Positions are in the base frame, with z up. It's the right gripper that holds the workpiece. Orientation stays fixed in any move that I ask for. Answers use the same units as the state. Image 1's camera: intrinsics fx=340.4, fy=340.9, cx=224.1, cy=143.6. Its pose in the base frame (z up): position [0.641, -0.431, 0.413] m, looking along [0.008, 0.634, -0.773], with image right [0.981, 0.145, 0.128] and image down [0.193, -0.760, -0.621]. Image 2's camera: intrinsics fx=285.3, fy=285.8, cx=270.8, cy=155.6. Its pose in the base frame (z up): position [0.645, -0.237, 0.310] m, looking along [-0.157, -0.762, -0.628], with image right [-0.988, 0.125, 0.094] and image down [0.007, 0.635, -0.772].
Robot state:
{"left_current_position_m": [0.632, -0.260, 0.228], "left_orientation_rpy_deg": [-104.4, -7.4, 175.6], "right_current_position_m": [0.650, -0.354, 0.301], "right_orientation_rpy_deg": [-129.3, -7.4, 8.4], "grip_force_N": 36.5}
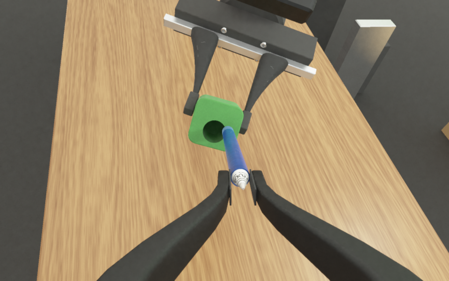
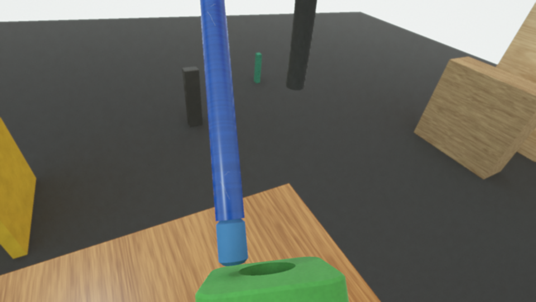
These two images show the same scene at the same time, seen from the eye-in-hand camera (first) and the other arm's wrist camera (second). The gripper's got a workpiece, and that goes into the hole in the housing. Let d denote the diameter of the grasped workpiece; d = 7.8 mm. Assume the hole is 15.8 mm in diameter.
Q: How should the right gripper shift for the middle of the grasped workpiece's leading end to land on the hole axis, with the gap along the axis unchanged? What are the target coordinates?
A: [0.641, -0.356, 0.300]
